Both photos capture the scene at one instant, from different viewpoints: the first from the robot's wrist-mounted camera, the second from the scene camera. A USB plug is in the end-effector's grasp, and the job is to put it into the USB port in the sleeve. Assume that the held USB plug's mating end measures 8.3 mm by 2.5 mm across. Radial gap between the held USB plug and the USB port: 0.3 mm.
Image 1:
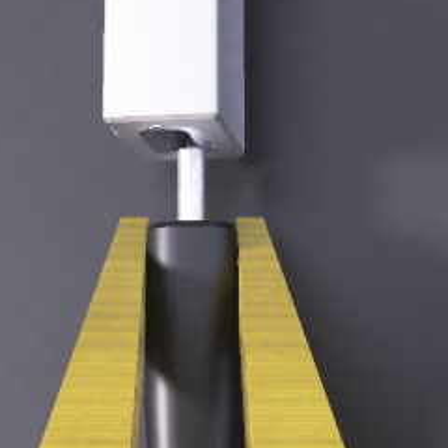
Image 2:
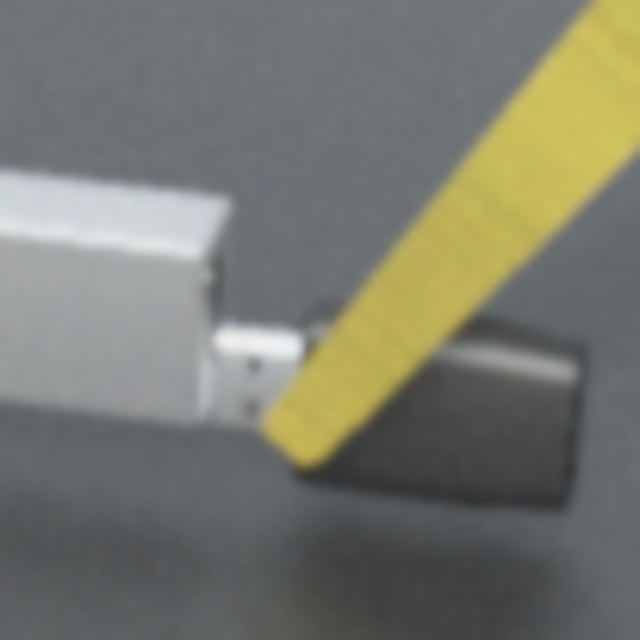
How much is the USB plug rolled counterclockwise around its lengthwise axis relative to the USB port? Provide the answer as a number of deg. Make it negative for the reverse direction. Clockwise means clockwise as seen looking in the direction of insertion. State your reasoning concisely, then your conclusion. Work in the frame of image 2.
Across its tip, its midline runs from (211,427) to (219,326)
Matched to the USB port, that would run from (213,424) to (216,329)
So it's rolled about 10° clockwise
Final answer: -10
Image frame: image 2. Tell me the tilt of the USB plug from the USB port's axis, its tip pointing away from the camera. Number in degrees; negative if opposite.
0
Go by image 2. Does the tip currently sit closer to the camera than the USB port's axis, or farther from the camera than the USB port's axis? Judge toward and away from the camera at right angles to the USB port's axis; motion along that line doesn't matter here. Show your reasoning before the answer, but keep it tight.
Image 2: tip at (215,377), USB port at (214,314)
Image 1: tip at (191,156), USB port at (176,140)
Let g be the gap along the axis, d the offset away from image 2's camera, and s the offset downward in image 2
s ≈ 4.8 mm
In image 2 it looks 0.7 mm out along the axis: 0.98 g + 0.19 d = 0.7
In image 1 it looks 1.3 mm across the axis (right is positive): 0.96 d - 0.27 s = 1.3
Solving: g = 0.2 mm, d = 2.7 mm
Final answer: farther
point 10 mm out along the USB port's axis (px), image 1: (176,257)
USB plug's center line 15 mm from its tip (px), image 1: (191,326)
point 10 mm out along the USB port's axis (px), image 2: (343,330)
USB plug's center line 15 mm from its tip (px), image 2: (407,402)
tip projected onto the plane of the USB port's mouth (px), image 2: (213,377)
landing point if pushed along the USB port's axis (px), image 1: (191,154)
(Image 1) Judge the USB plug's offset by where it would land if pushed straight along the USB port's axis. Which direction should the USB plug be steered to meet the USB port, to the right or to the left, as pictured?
It should be steered to the left.
